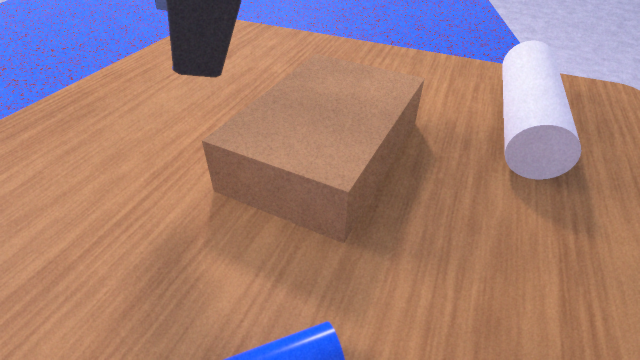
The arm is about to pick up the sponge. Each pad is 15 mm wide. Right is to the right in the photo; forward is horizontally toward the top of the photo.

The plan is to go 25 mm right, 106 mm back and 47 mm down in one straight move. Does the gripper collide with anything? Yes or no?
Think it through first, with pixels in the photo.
Path of the gripper's tip: [183, 37] to [207, 347]
Height above the table: 68 mm to 22 mm
Nothing is in the way.
Answer: No
